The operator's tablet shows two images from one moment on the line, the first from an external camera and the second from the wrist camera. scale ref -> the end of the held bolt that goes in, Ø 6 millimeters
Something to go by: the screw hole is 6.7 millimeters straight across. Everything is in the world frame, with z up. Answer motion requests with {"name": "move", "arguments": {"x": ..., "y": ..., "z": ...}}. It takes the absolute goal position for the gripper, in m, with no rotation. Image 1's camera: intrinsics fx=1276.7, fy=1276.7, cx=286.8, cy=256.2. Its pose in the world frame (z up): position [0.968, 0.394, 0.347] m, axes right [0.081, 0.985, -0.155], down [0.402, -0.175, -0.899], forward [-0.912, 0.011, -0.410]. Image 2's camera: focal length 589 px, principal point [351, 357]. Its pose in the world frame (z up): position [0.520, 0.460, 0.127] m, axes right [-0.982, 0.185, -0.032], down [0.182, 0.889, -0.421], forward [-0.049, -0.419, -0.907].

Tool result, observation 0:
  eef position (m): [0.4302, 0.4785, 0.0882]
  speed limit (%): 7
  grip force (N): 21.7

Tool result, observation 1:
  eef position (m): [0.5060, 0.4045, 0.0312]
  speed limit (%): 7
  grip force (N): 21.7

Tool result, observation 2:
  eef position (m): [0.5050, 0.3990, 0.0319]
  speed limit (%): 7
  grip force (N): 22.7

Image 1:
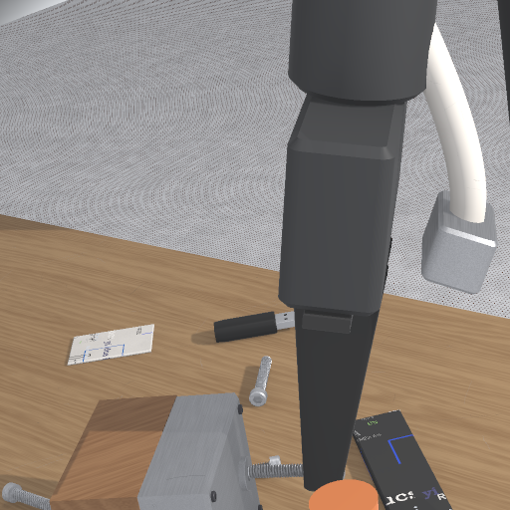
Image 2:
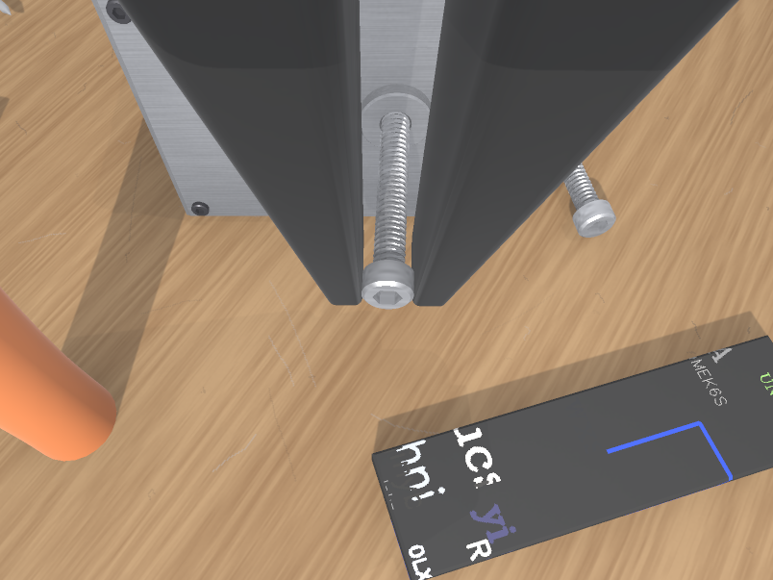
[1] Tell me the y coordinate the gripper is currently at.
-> 0.3990 m
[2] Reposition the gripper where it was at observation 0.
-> {"name": "move", "arguments": {"x": 0.4302, "y": 0.4785, "z": 0.0882}}
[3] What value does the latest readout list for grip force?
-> 22.7 N
